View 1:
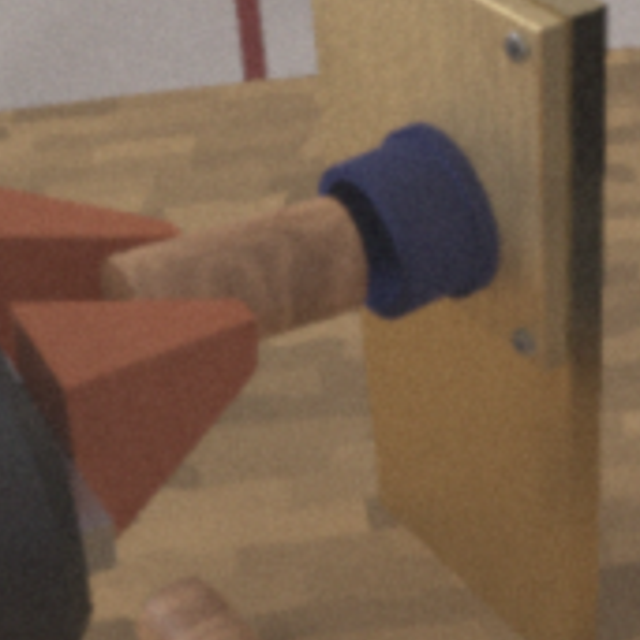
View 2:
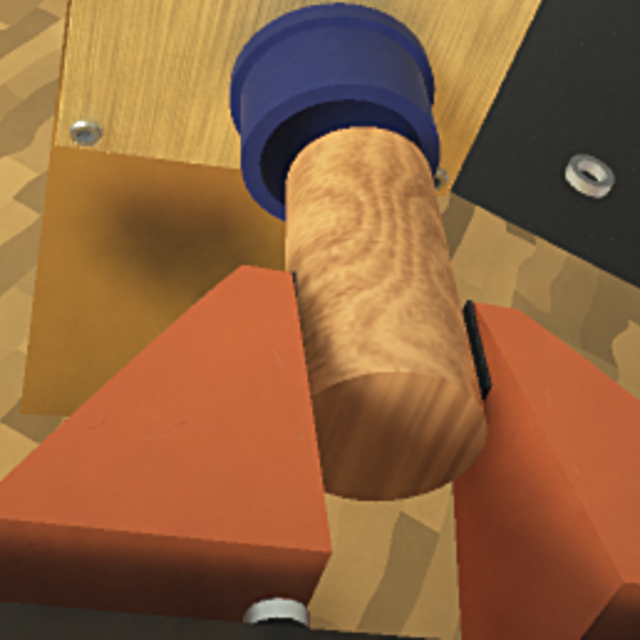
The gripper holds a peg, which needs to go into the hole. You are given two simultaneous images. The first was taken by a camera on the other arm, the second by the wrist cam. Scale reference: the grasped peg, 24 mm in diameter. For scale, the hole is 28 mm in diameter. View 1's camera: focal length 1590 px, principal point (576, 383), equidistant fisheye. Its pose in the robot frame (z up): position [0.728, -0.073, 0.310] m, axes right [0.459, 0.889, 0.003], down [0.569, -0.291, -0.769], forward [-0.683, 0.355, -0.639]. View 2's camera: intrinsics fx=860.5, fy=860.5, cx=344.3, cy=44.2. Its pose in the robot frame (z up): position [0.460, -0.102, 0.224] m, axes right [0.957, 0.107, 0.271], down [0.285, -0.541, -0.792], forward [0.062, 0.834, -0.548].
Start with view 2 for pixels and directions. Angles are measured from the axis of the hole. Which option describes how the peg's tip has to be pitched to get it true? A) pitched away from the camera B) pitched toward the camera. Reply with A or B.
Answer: B
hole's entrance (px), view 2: (341, 162)
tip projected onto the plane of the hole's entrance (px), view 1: (367, 241)
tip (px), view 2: (359, 186)
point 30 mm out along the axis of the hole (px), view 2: (361, 309)
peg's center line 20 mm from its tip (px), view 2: (368, 276)
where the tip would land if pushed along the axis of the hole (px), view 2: (354, 157)
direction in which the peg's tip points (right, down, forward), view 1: [0.81, -0.30, 0.50]
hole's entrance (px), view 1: (362, 243)
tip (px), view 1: (338, 254)
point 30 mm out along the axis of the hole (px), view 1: (235, 299)
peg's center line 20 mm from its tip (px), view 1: (248, 280)
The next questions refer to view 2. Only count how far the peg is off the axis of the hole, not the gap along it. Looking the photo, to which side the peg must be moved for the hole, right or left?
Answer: Left
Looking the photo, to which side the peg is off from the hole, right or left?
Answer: Right
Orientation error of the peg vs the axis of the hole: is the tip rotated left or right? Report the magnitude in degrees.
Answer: 1.9 degrees right
